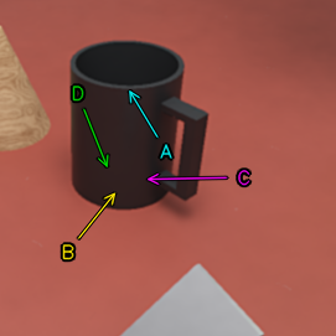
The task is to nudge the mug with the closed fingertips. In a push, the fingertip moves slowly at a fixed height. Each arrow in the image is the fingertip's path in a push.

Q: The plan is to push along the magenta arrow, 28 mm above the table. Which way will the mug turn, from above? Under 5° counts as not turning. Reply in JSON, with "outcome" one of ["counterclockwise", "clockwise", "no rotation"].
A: {"outcome": "clockwise"}
